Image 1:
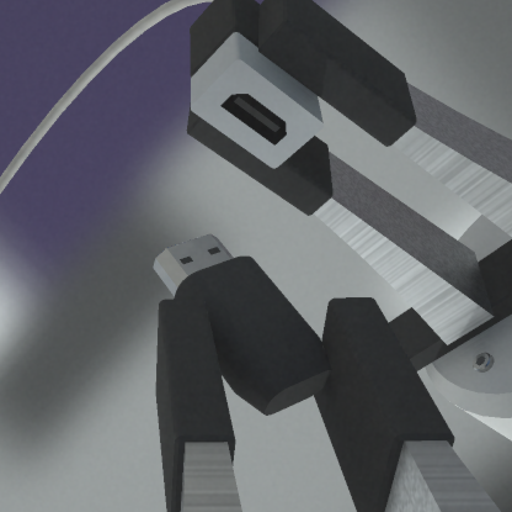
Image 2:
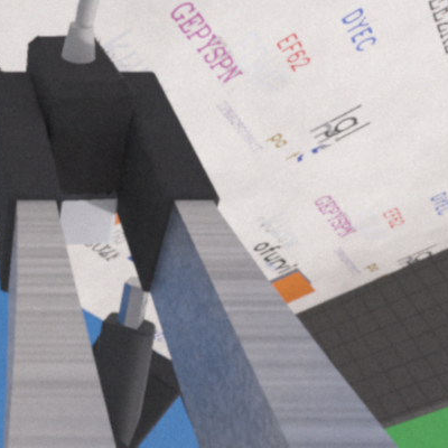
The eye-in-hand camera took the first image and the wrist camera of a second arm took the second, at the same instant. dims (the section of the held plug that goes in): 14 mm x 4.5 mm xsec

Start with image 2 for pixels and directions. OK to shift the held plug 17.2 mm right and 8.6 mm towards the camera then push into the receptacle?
No. That move goes the wrong way. Tilt the held plug's rear end 2° right and 33° away from the camera, pivoting on its tip. Roll it 30° clockwise, as seen from its rear end. Shift the held plug 17.2 mm left and 8.6 mm towards the camera. Then slide it straight in.
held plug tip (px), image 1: x=185, y=248
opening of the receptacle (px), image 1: x=257, y=117
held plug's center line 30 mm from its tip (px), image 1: x=279, y=368
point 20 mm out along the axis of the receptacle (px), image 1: x=264, y=182
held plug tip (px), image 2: x=137, y=281
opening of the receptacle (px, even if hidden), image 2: x=62, y=206
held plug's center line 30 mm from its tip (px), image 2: x=112, y=417
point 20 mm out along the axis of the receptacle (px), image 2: x=53, y=282
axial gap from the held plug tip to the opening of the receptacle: 22.5 mm
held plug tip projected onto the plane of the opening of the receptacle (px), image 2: x=153, y=197
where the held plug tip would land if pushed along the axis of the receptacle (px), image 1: x=185, y=174
